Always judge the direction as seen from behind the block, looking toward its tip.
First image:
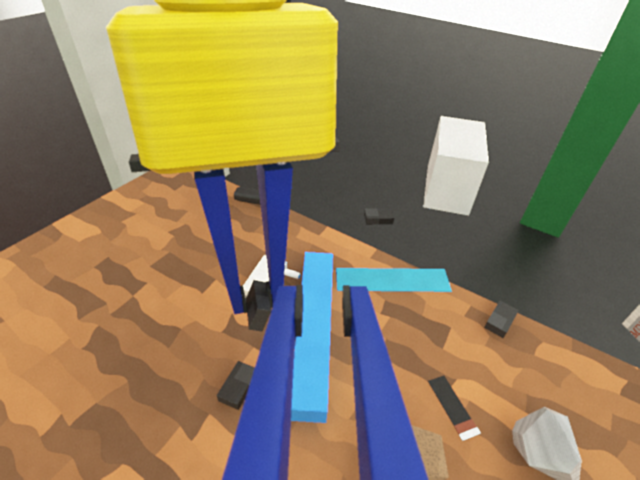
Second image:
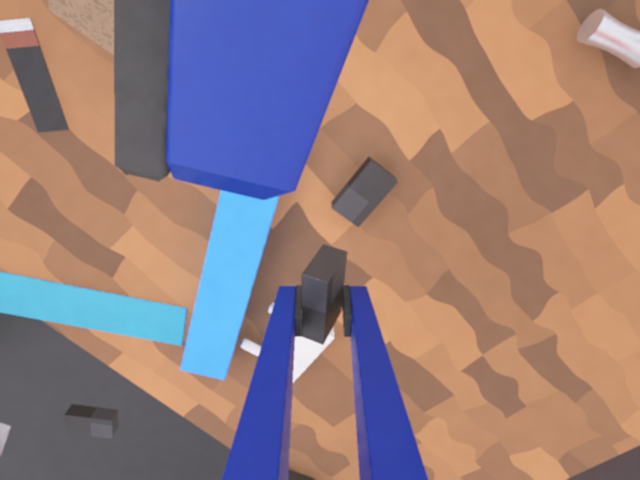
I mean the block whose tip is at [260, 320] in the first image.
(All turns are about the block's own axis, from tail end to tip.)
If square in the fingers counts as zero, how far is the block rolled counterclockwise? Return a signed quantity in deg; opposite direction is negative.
+24
